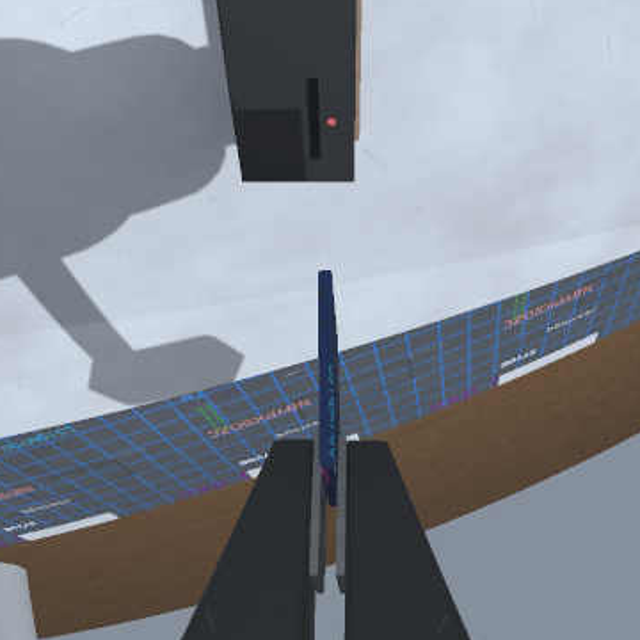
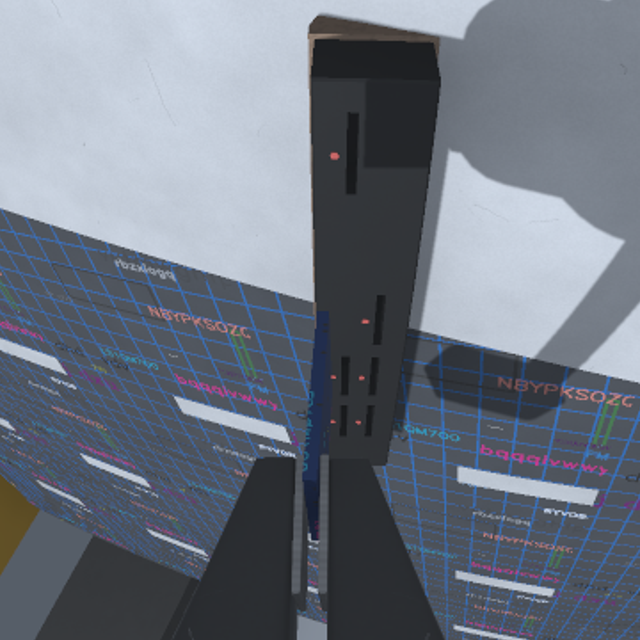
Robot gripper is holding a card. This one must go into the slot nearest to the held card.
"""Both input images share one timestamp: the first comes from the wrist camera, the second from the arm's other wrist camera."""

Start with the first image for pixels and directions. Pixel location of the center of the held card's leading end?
[328, 307]
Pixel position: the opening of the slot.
[313, 120]
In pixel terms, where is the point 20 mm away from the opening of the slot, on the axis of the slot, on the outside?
[310, 183]
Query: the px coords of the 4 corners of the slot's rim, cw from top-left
[305, 78], [317, 78], [320, 159], [309, 159]
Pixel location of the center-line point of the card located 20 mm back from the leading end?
[330, 416]
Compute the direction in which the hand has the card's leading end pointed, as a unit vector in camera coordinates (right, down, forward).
[-0.03, -0.76, 0.65]
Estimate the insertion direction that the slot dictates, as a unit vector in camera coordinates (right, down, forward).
[-0.01, -0.73, 0.69]
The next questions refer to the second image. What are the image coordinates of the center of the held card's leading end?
[325, 353]
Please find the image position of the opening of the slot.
[352, 155]
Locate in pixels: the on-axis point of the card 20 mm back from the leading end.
[318, 448]
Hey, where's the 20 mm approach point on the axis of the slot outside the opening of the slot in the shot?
[351, 214]
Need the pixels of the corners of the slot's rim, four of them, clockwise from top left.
[347, 112], [359, 112], [356, 194], [345, 194]
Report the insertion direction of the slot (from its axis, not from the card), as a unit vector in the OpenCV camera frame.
[0.02, -0.68, 0.73]
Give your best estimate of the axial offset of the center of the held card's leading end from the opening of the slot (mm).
53.0
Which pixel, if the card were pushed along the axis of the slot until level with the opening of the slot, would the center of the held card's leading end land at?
[332, 166]
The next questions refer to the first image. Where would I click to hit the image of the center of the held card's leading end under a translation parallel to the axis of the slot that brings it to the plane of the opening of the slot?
[333, 108]
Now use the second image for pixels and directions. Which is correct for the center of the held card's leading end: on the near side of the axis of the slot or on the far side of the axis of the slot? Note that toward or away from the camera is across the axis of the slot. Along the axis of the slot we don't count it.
far side
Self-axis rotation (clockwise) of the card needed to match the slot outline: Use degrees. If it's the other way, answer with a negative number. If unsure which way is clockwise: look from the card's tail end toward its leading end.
2
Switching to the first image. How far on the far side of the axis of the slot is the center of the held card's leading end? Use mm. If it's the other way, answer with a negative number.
-3.8
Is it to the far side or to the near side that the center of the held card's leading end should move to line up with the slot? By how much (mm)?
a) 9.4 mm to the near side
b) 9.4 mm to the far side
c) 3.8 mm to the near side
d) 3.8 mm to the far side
d
